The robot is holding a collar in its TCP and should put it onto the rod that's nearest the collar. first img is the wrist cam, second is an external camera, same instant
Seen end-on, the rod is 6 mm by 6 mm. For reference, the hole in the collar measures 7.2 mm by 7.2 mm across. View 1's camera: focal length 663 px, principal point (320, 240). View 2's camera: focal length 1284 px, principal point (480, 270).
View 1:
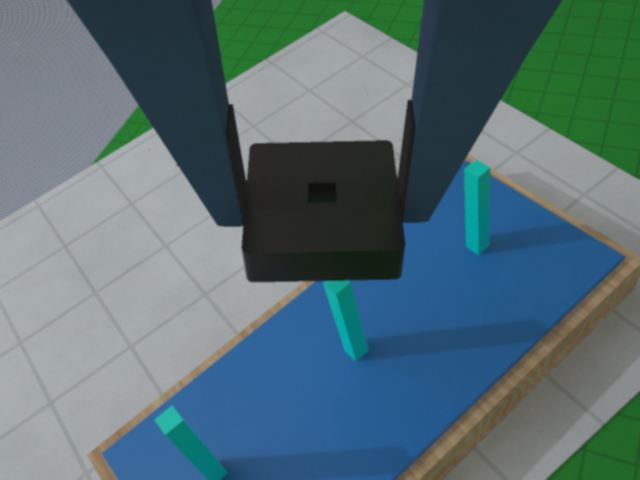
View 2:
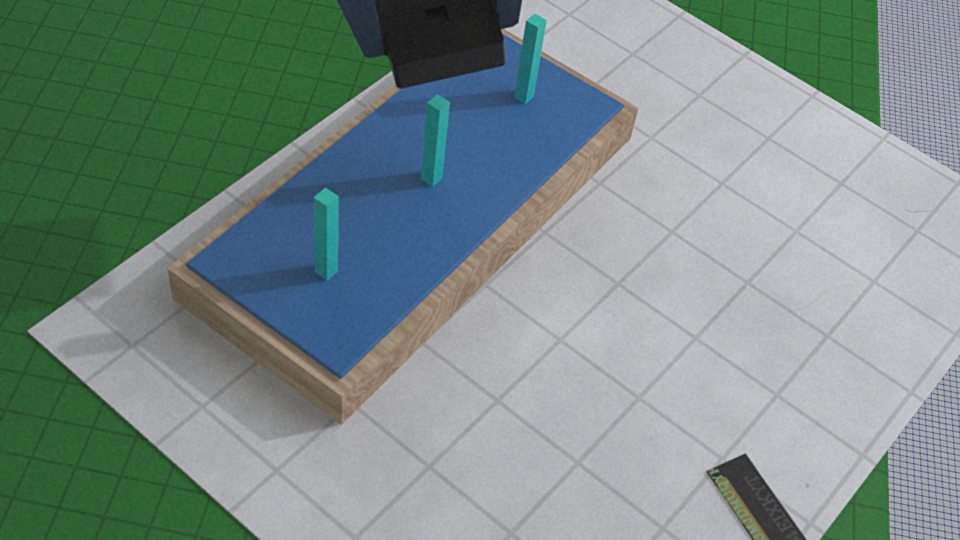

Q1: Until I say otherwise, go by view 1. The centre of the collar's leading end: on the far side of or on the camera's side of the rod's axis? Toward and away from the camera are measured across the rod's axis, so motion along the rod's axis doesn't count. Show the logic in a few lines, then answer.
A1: View 1: bottom at (322, 223), rod at (336, 282)
View 2: bottom at (440, 38), rod at (438, 102)
Let g be the gap along the axis, d the offset away from view 1's camera, and s the offset to the right in view 1
s ≈ 0.9 mm
In view 1 it looks 16.2 mm out along the axis: 0.59 g + 0.81 d = 16.2
In view 2 it looks 22.3 mm out along the axis: 0.71 g - 0.62 d - 0.32 s = 22.3
Solving: g = 30.1 mm, d = -1.9 mm
Answer: Camera's side
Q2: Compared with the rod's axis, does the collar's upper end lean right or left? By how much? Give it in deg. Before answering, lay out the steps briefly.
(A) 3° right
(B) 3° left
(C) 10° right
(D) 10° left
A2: Bottom at (322, 223)
10 mm back along its center line: (322, 197)
If it were straight, that would be at (315, 198)
The difference has a component of 6.6 px right
At about 3.91 px/mm, that's 6.6 / 3.91 = 1.7 mm
Its upper end leans asin(1.7 / 10) = 10° that way, so its bottom points left
Answer: C
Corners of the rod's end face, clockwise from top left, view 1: (323, 283), (337, 271), (350, 282), (335, 294)
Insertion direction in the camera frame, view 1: [0.18, 0.61, 0.77]
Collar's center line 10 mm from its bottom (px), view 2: (437, 18)
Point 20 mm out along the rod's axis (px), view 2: (442, 62)
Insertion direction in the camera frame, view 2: [-0.09, 0.61, 0.79]
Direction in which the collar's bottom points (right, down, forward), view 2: [0.07, 0.56, 0.83]
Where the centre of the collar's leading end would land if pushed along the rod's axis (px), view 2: (434, 99)
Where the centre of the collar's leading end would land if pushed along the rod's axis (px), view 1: (340, 286)
